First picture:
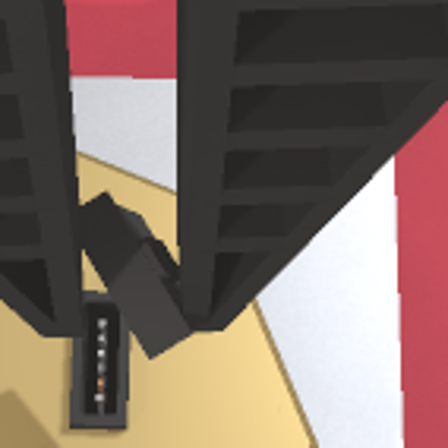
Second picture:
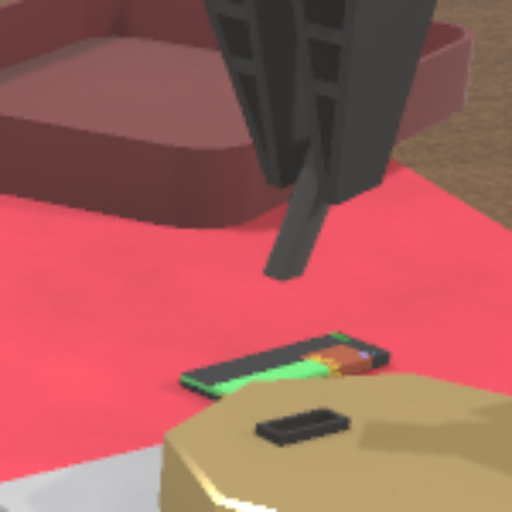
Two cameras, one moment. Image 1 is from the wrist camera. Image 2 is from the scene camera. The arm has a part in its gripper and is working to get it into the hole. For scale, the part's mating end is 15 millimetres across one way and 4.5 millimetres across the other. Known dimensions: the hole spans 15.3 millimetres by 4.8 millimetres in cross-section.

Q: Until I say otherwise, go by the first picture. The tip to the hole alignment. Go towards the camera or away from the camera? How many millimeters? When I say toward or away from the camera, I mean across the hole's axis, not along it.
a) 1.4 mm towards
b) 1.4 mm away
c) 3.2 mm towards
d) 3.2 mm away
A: a

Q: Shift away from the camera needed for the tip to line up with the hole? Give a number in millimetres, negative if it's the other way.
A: -1.4

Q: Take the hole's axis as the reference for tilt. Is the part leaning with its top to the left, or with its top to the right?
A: Top to the left

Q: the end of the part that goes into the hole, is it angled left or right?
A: right

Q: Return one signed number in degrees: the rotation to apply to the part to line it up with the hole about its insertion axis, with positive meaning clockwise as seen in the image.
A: 32.0

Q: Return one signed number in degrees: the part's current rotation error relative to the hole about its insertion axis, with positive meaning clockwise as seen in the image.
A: -32.0

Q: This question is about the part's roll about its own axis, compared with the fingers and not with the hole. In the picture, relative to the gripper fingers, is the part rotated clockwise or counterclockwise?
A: It's rotated counterclockwise.

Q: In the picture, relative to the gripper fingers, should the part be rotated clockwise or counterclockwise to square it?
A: It should be rotated clockwise.

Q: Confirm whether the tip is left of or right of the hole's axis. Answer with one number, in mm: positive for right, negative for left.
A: 7.8

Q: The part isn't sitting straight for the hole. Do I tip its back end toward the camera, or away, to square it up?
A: Away

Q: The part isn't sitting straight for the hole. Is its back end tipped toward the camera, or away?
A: Toward

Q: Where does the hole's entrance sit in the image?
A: (100, 357)

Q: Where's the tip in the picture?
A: (157, 278)

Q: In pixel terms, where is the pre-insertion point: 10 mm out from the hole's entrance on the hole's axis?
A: (97, 336)

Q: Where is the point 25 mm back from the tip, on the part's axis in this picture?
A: (129, 275)

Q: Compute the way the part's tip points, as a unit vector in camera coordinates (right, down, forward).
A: [0.12, 0.09, 0.99]

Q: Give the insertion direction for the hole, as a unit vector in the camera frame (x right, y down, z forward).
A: [0.02, 0.37, 0.93]

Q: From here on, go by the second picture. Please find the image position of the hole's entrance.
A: (303, 421)

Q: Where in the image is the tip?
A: (282, 275)

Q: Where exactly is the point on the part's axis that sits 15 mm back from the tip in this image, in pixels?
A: (312, 199)

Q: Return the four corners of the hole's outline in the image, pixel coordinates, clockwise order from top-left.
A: (265, 424), (324, 410), (341, 417), (281, 432)

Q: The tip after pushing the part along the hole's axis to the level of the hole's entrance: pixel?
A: (269, 411)

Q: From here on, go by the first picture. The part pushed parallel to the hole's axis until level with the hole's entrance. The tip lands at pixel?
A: (158, 341)
